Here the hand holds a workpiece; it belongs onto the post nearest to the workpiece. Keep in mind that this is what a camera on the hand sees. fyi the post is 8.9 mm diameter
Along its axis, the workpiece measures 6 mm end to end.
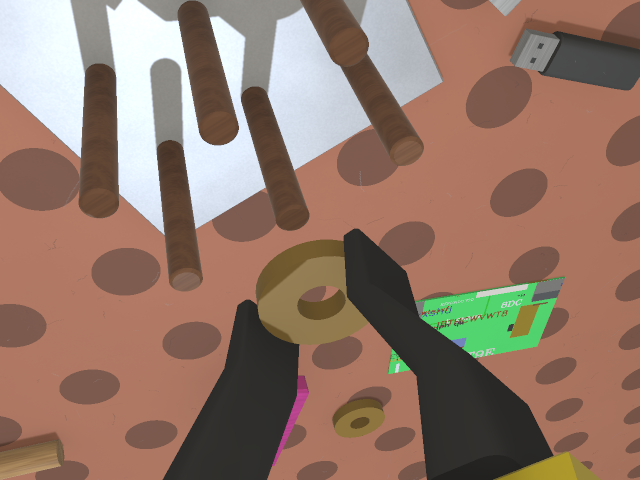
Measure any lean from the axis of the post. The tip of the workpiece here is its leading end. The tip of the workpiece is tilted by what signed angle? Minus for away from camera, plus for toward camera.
-1.9°
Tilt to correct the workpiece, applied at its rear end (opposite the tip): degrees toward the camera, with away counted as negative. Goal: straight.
-1.9°
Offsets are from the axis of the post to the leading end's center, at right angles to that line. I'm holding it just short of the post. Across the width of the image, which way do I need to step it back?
To the left.
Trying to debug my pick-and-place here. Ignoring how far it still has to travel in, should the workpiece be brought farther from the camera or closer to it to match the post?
Closer
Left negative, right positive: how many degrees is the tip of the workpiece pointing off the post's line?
3.4°
